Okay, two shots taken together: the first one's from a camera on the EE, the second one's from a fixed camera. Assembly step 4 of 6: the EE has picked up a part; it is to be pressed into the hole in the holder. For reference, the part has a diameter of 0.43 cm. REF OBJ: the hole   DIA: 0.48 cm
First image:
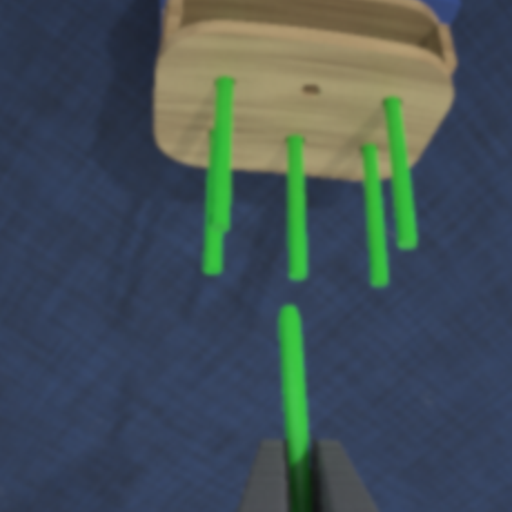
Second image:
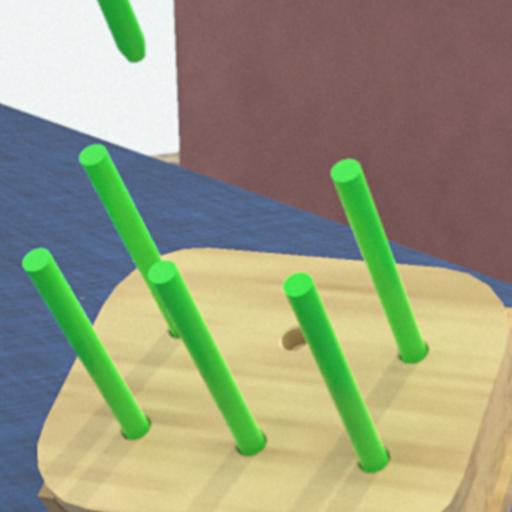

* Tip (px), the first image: (288, 308)
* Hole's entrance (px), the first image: (310, 91)
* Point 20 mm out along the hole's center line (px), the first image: (313, 152)
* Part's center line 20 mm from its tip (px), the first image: (294, 403)
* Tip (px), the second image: (136, 56)
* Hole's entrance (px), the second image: (294, 338)
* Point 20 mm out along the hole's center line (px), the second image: (259, 261)
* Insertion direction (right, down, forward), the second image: [0.26, 0.63, 0.73]
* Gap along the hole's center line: 62 mm
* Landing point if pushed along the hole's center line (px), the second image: (262, 324)
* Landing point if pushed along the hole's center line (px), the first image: (285, 82)
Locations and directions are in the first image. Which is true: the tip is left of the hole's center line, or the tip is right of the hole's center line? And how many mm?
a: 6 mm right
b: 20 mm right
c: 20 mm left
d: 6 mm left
d
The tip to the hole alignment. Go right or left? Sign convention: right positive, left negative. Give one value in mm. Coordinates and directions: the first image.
6
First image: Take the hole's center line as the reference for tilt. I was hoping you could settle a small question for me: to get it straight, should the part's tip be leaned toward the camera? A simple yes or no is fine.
No
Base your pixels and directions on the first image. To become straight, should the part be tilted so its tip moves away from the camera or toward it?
It should be tilted so its tip moves away from the camera.
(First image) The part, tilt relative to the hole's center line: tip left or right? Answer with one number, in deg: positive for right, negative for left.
-3
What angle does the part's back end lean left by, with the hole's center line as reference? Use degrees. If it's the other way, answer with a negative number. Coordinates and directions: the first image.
-3
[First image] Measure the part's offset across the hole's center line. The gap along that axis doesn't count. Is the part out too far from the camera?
No
